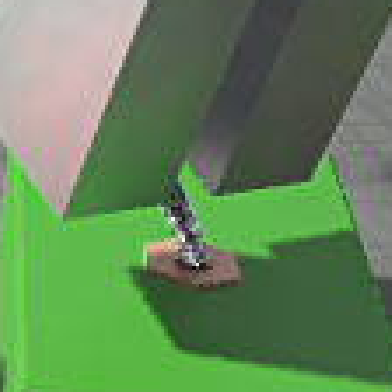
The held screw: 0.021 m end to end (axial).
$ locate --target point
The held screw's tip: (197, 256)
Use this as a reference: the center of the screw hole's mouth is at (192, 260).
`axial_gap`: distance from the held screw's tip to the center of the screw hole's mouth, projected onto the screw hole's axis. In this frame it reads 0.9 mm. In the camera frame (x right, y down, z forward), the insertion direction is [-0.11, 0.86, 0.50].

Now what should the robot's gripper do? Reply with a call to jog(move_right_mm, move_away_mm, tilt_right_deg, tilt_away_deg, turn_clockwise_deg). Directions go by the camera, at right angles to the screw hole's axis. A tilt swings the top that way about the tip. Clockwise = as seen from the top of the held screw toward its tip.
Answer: jog(-0.4, 0.7, 25, 21, 0)
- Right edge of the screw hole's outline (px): (210, 263)
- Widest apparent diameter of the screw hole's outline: 36 px
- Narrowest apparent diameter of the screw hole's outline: 16 px
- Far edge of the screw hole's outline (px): (194, 252)
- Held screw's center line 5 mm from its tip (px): (184, 225)
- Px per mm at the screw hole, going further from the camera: 3.8
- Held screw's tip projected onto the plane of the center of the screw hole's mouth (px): (195, 263)
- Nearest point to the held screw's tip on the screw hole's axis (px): (194, 253)
